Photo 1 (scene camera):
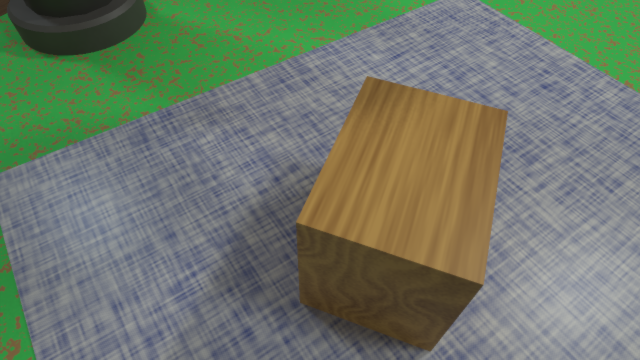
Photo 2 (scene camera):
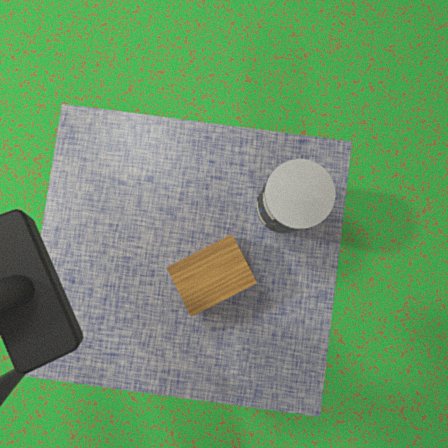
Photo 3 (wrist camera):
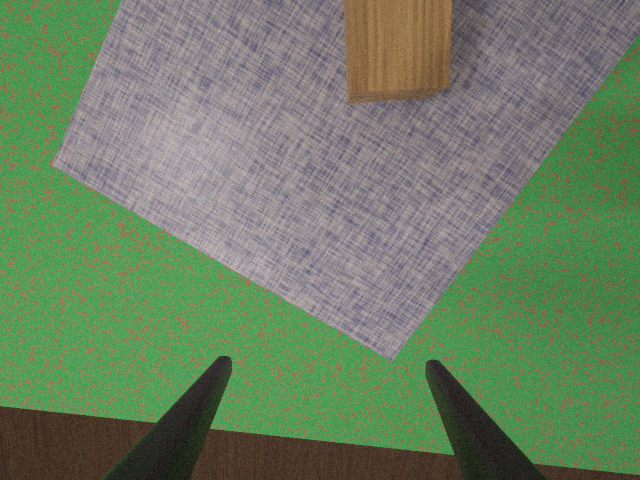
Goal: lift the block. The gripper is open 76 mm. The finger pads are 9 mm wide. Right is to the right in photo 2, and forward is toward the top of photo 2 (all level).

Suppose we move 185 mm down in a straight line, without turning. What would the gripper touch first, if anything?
The table
